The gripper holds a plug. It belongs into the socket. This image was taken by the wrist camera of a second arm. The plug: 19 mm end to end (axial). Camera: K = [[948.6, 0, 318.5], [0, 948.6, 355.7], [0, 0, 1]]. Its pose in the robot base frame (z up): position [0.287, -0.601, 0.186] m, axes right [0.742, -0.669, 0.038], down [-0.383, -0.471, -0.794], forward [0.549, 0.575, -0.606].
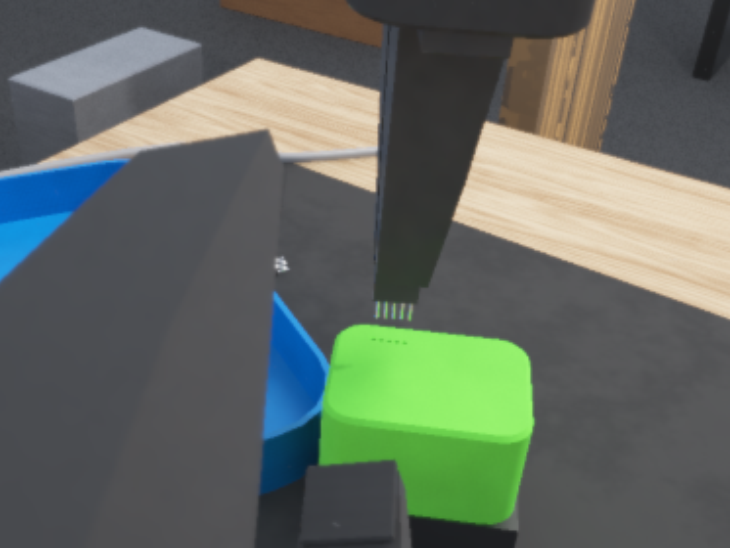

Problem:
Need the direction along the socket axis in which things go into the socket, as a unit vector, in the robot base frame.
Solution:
[0.00, 0.00, -1.00]

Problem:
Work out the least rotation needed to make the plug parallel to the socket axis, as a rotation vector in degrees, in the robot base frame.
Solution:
[5, -7, 0]

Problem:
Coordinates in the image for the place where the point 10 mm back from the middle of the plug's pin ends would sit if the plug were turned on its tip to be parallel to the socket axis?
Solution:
(395, 291)

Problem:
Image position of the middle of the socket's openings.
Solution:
(388, 340)

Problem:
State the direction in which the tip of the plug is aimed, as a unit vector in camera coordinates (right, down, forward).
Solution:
[-0.07, 0.87, 0.49]

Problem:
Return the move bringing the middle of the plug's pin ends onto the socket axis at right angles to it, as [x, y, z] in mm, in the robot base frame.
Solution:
[2.9, 3.3, 0.0]

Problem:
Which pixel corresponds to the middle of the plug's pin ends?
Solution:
(392, 318)

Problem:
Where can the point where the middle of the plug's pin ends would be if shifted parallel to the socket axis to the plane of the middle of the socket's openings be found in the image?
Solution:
(389, 349)

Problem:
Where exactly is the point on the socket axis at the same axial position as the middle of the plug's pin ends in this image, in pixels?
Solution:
(392, 309)

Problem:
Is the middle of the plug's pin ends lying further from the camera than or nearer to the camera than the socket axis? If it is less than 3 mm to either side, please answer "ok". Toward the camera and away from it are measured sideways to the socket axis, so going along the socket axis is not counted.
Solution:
Nearer

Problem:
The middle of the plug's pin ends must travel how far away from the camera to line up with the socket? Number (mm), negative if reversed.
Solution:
+4.4

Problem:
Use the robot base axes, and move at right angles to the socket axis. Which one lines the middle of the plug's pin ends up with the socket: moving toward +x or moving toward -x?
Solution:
+x
